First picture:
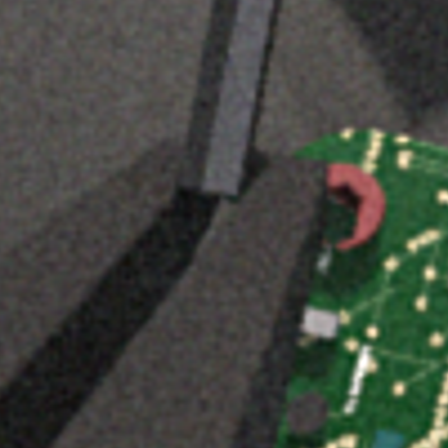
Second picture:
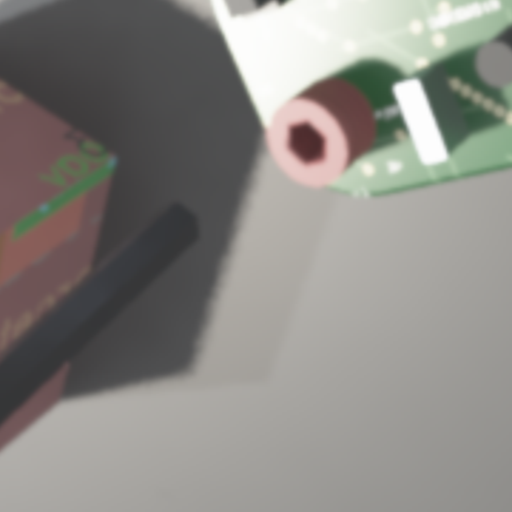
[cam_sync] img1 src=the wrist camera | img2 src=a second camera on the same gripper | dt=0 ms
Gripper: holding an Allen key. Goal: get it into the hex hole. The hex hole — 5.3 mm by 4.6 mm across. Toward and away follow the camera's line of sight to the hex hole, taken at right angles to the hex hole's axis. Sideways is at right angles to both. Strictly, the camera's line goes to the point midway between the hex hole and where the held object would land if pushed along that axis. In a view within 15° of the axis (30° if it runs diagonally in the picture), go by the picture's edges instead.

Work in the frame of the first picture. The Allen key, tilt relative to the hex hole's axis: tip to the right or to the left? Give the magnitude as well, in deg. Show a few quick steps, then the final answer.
Tip at (338, 224)
50 mm back along its center line: (236, 170)
If it were straight, that would be at (285, 187)
The difference has a component of 49.6 px to the left
At about 14.18 px/mm, that's 49.6 / 14.18 = 3.5 mm
Its tail end leans asin(3.5 / 50) = 4° that way, so its tip points to the right
So: 4 degrees right

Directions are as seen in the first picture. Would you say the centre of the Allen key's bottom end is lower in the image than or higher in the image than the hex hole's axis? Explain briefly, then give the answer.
Tip at (338, 224), hex hole at (340, 204)
Gap along the axis ≈ 26.1 mm
Pushed straight in, it lands at (354, 236)
Its miss has a component of 31.1 px toward the bottom of the picture
Scale that way ≈ 8.16 px/mm
Offset = 31.1 / 8.16 = 3.8 mm
So: Lower

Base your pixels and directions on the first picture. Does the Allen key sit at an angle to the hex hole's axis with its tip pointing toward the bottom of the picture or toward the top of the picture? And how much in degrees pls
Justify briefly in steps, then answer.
Tip at (338, 224)
50 mm back along its center line: (236, 170)
If it were straight, that would be at (285, 187)
The difference has a component of 17.2 px toward the top of the picture
At about 13.55 px/mm, that's 17.2 / 13.55 = 1.3 mm
Its tail end leans asin(1.3 / 50) = 1° that way, so its tip points toward the bottom of the picture
So: 1 degree down

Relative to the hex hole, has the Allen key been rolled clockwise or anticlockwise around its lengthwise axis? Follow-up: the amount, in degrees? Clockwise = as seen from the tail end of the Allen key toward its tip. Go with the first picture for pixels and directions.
6 degrees anticlockwise
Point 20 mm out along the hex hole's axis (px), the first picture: (327, 192)
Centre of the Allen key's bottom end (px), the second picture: (182, 220)
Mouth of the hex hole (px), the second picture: (306, 143)
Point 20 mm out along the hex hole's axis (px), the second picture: (204, 222)
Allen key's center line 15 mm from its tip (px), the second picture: (91, 304)
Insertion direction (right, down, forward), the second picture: [0.51, -0.53, 0.68]
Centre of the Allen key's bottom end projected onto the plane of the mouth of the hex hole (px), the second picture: (320, 115)
